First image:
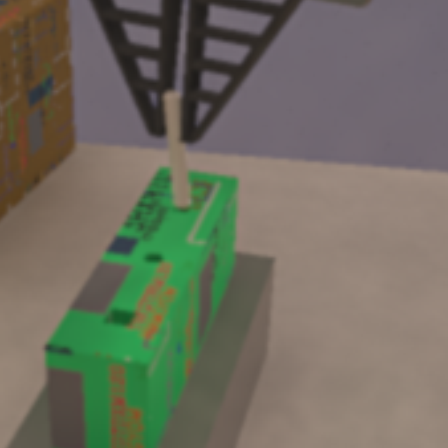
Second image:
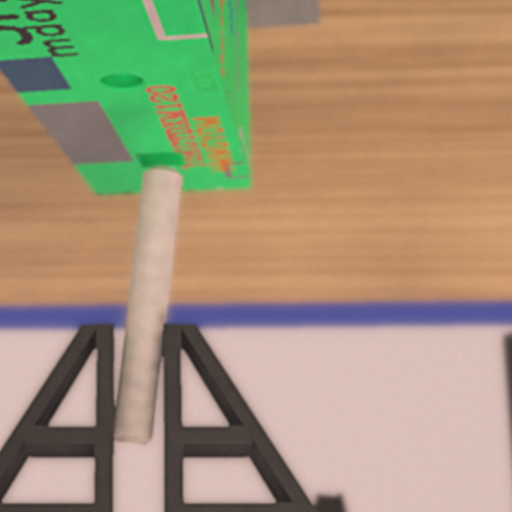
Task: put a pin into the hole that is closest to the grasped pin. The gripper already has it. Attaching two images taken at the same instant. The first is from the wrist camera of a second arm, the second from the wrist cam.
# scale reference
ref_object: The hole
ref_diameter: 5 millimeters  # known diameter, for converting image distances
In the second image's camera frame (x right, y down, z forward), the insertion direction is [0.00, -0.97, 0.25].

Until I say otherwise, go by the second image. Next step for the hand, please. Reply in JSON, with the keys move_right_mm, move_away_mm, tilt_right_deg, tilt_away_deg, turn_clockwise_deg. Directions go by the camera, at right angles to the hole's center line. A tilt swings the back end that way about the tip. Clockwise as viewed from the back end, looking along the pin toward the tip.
{"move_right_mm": -4.7, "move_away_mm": 7.2, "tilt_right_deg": 7, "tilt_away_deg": 0, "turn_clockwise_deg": 0}

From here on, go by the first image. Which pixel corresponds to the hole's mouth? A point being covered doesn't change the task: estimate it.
(153, 257)

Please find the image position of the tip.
(182, 205)

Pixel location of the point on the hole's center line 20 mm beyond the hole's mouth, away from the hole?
(154, 187)

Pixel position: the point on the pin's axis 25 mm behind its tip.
(173, 110)

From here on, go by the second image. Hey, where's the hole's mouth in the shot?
(121, 82)

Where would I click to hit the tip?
(163, 169)

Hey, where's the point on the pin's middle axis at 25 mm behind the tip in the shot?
(136, 401)

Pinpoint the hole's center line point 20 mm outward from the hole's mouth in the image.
(121, 248)

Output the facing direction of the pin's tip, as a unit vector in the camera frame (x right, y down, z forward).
[0.12, -0.96, 0.25]

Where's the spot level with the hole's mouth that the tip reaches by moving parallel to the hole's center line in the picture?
(163, 58)

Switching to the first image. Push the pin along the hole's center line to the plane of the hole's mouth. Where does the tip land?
(181, 249)

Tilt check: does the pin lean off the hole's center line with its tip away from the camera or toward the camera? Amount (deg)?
toward, 3 deg

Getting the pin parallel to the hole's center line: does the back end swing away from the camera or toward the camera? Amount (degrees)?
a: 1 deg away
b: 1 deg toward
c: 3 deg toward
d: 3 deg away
c
